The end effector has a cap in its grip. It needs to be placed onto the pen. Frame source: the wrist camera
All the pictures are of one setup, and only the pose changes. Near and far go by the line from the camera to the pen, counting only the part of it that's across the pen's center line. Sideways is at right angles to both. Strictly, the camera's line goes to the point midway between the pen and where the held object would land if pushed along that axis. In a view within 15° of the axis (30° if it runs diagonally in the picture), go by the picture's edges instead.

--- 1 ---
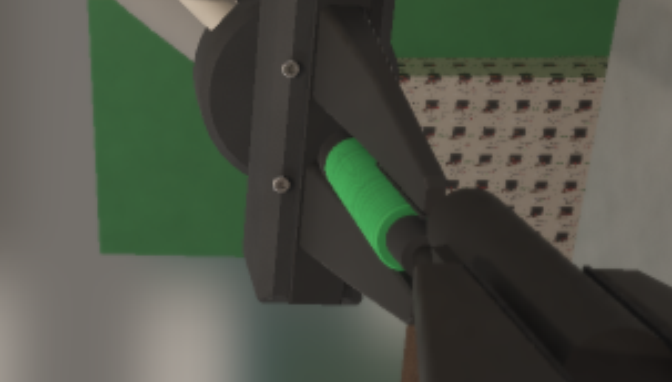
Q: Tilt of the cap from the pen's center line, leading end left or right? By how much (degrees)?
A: 0.0°

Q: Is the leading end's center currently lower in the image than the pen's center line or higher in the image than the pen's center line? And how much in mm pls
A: higher, 12.3 mm

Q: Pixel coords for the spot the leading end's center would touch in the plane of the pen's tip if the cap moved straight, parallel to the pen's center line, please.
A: x=449, y=207

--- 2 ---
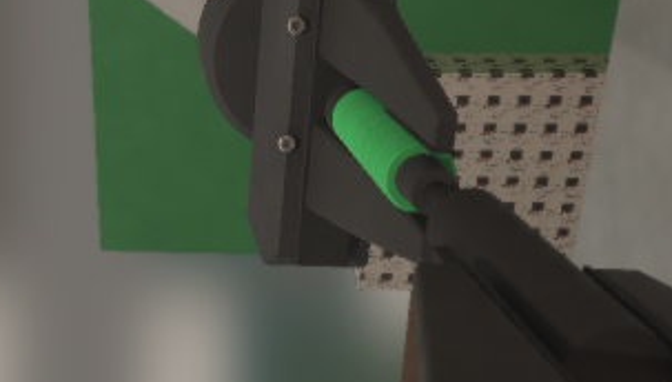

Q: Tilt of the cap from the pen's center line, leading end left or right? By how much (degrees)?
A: 0.0°

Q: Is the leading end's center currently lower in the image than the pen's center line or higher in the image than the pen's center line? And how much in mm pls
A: 0.0 mm

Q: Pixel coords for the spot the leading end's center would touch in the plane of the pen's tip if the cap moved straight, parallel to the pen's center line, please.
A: x=446, y=205

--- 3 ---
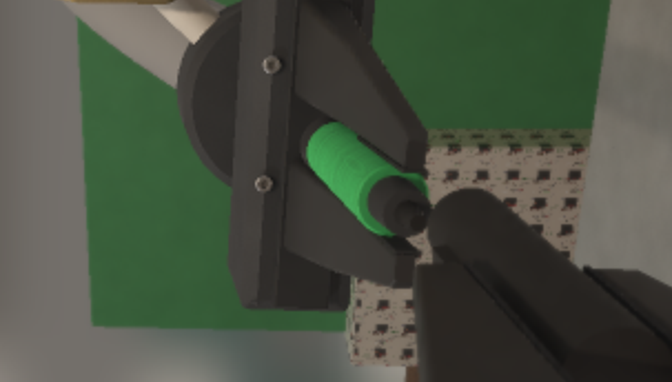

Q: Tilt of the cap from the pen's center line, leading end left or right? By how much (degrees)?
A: right, 0.3°

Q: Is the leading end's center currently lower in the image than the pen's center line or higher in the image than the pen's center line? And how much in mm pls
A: higher, 1.3 mm

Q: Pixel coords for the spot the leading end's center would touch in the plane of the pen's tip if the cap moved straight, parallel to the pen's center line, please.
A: x=453, y=215

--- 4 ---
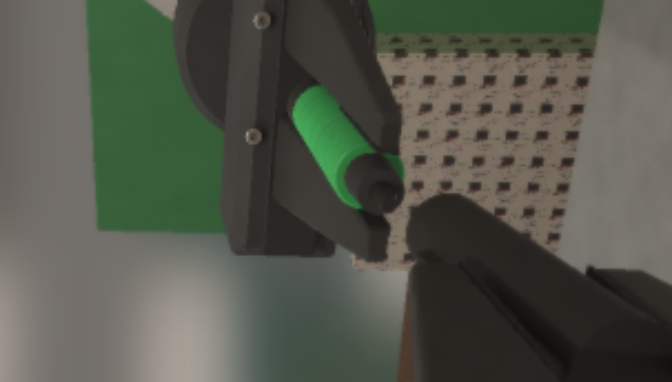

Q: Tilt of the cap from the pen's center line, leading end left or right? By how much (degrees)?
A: left, 4.7°

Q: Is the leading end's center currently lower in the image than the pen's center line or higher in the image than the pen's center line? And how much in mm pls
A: higher, 0.8 mm

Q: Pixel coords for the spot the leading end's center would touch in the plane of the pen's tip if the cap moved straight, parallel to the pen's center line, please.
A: x=418, y=200

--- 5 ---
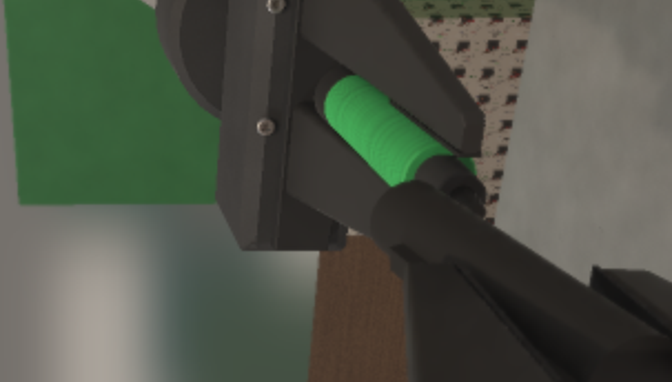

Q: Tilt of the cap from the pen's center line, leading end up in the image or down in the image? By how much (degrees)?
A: down, 5.6°

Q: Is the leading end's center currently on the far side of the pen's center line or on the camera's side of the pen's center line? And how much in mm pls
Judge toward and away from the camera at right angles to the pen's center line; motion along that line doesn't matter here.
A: camera's side, 9.5 mm

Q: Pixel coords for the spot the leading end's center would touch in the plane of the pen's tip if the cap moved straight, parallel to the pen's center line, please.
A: x=404, y=215

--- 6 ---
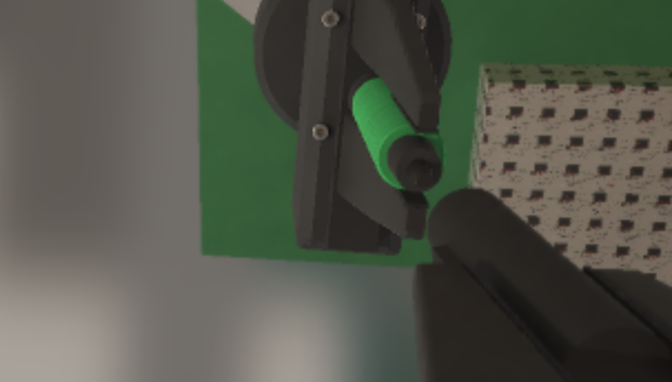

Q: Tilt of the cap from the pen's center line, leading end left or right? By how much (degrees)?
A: left, 5.2°

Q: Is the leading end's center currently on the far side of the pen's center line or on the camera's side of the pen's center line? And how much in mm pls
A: far side, 2.5 mm

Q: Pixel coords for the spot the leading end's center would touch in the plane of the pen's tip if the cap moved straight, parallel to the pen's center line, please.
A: x=441, y=185

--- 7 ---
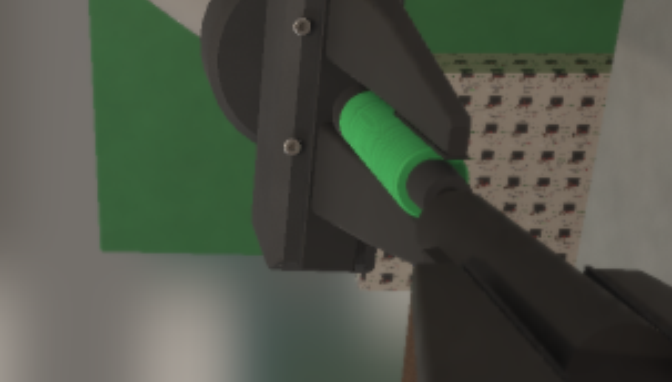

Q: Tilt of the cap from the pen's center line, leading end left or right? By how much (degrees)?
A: left, 2.4°

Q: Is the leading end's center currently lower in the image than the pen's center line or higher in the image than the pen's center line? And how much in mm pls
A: lower, 0.9 mm

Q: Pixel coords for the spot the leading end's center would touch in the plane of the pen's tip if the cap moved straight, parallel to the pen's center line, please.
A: x=444, y=217

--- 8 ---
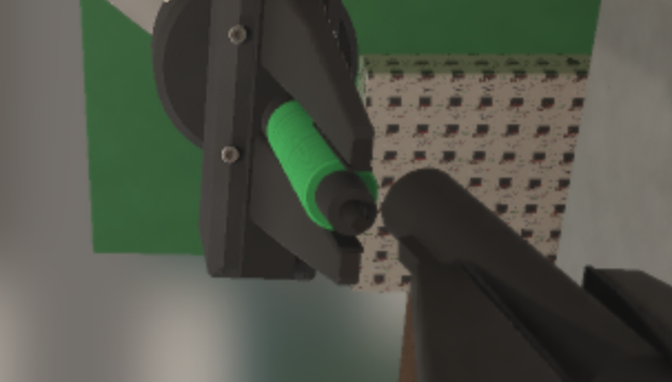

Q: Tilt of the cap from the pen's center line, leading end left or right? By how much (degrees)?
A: left, 10.9°

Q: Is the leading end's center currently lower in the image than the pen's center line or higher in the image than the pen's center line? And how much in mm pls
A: higher, 5.4 mm

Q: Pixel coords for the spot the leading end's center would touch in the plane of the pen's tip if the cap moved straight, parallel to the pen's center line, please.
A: x=411, y=195
